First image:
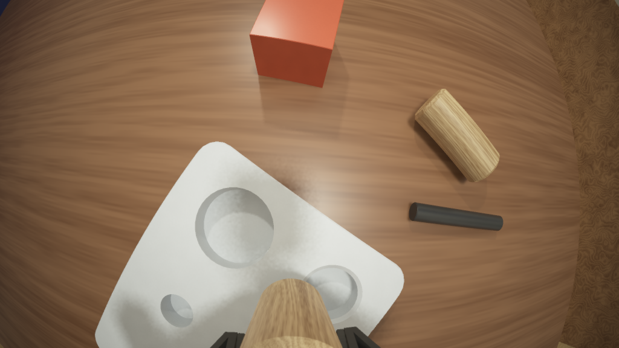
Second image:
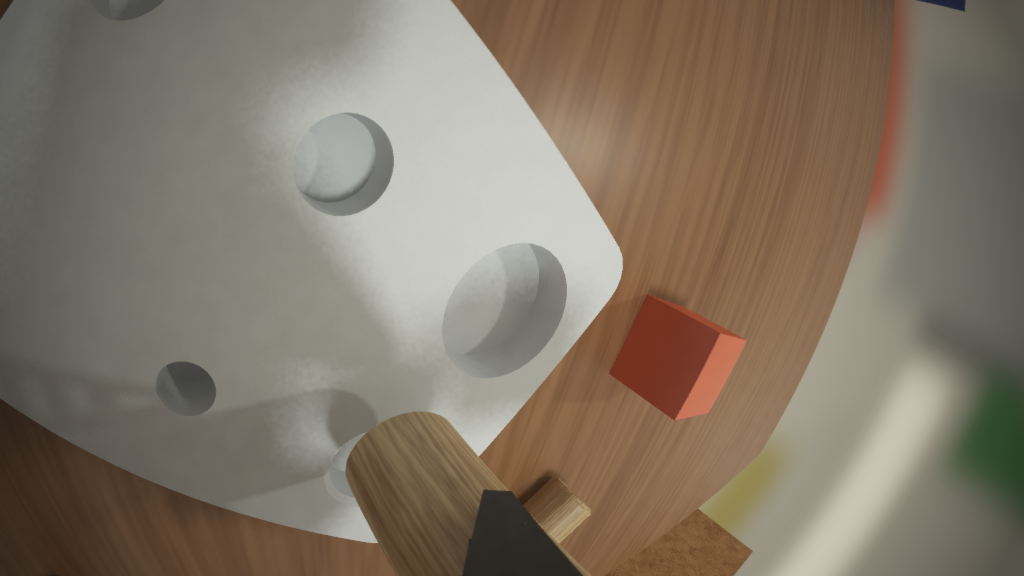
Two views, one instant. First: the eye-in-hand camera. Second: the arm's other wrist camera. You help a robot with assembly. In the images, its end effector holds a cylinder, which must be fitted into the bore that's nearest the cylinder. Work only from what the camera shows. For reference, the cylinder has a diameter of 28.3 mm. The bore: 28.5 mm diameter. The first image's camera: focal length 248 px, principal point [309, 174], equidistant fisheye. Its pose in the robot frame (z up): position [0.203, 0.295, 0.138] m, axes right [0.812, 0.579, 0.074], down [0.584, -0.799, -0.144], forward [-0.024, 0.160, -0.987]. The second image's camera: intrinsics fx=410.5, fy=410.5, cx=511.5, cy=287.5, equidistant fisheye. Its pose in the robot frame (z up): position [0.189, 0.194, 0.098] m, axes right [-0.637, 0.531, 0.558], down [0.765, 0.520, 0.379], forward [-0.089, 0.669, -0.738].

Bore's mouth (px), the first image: [330, 295]
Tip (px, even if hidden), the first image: [291, 307]
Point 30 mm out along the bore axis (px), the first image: [343, 320]
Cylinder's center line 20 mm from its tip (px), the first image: [291, 325]
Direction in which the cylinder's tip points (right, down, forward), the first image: [-0.07, 0.18, 0.98]
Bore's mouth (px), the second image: [379, 470]
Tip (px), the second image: [399, 453]
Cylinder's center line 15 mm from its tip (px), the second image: [429, 499]
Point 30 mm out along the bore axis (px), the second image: [424, 553]
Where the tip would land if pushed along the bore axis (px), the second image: [380, 419]
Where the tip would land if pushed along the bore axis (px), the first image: [290, 297]
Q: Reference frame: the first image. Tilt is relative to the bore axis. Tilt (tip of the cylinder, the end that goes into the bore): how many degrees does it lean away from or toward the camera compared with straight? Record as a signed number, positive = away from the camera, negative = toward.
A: 2°
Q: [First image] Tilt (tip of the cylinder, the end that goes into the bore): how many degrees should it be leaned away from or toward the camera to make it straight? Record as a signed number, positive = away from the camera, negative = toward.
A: -2°
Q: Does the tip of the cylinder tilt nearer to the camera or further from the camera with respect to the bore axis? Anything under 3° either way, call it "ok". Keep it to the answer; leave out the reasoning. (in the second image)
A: ok
